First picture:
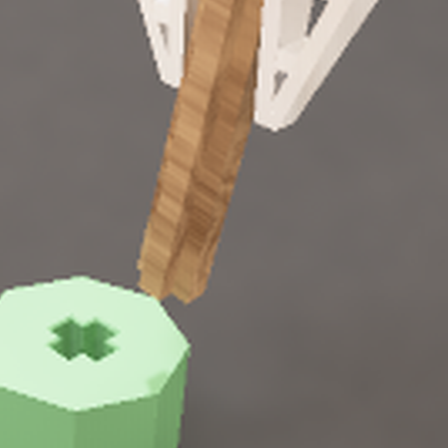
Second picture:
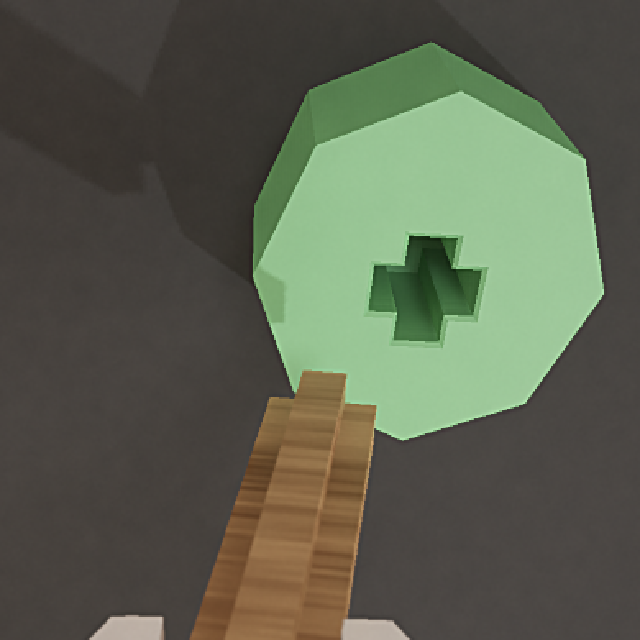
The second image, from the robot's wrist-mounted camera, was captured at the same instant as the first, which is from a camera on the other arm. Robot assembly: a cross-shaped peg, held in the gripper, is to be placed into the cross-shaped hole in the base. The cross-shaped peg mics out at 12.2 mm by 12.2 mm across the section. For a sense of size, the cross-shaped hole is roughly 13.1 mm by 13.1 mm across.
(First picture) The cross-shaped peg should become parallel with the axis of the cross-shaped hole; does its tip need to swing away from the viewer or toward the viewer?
Toward
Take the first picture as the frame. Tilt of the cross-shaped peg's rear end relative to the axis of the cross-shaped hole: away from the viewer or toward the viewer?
Toward
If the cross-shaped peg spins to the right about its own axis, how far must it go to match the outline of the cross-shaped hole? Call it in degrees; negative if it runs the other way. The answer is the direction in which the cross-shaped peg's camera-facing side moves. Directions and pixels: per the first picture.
-2
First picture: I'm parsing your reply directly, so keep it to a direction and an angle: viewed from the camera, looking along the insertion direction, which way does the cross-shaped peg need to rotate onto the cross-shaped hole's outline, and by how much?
clockwise 2°
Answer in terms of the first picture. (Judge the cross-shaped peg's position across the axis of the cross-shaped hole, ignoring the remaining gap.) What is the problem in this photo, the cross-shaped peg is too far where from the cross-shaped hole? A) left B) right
B
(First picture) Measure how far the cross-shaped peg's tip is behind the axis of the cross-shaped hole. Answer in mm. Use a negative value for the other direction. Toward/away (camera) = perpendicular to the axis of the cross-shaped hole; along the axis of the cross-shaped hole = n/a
-1.2
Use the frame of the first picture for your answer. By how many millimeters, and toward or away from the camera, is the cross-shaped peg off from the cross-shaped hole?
1.2 mm toward the camera.
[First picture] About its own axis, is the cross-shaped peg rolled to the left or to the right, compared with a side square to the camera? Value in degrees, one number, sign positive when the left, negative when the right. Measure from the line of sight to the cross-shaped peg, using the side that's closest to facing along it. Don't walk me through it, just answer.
32
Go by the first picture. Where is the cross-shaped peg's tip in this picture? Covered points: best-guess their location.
(170, 280)
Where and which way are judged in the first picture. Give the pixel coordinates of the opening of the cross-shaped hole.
(83, 338)
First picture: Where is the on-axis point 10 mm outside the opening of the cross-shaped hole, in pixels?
(86, 295)
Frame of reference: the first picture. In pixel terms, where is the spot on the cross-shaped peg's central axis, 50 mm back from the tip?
(230, 46)
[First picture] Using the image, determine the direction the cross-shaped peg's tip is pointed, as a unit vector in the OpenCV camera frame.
[-0.11, 0.74, 0.67]
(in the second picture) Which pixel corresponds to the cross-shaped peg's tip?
(321, 420)
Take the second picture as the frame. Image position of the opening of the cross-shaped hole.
(424, 292)
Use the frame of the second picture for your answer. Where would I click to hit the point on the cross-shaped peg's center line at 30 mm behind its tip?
(286, 569)
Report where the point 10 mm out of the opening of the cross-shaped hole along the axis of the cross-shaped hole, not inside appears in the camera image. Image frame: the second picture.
(435, 326)
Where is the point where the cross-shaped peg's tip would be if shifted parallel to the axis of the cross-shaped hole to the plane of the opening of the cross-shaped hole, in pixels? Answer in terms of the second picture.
(316, 360)
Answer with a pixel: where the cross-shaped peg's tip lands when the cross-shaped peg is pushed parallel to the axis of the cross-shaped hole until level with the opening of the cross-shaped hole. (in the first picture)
(163, 348)
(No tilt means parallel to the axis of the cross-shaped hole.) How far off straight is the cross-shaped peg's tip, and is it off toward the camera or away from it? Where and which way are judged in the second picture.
3°, away from the camera
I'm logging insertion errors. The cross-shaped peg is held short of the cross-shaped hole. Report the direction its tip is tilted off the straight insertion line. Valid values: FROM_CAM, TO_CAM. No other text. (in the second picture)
FROM_CAM
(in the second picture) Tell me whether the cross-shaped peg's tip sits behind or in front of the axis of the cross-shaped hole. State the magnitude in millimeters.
Behind, 5.5 mm
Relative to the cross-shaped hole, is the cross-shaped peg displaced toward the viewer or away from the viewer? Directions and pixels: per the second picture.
Away from the viewer
